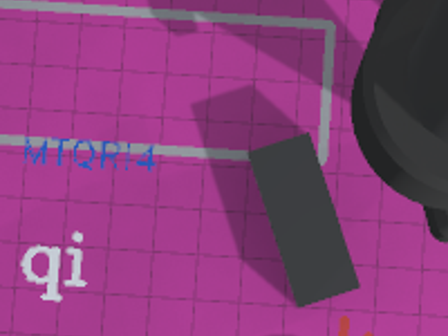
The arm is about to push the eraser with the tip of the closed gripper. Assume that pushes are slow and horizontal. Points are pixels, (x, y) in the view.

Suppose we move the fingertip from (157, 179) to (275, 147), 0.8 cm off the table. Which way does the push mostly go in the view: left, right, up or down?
right

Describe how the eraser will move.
It slides, and turns clockwise by about 20° (seen from above).
